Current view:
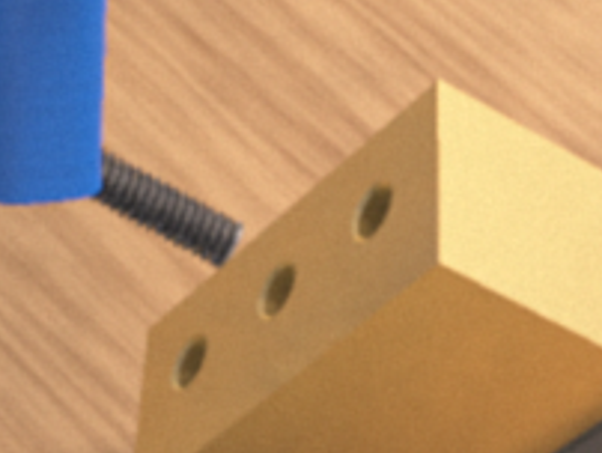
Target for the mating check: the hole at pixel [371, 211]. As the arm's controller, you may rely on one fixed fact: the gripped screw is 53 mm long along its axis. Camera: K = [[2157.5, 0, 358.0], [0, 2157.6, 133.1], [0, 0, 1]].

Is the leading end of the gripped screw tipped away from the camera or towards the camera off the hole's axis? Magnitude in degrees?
Towards, 12°
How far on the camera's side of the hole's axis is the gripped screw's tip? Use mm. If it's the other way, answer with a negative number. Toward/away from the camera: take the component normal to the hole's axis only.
-1
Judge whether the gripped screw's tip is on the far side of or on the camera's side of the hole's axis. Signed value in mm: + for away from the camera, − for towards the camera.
1
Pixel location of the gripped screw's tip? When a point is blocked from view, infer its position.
(231, 246)
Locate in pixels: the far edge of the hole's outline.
(359, 205)
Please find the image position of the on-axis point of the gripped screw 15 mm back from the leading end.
(141, 198)
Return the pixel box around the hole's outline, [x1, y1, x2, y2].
[353, 184, 389, 237]
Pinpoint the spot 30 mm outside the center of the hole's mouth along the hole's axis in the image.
(205, 125)
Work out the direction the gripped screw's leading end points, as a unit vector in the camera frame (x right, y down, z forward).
[0.85, 0.48, 0.23]
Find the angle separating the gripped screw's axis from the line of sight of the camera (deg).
78°
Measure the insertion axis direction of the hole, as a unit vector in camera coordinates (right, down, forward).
[0.79, 0.42, 0.44]
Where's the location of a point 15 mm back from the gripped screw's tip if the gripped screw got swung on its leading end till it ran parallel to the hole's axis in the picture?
(145, 204)
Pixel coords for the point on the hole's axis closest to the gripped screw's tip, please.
(276, 161)
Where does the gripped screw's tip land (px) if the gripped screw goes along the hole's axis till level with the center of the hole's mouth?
(327, 293)
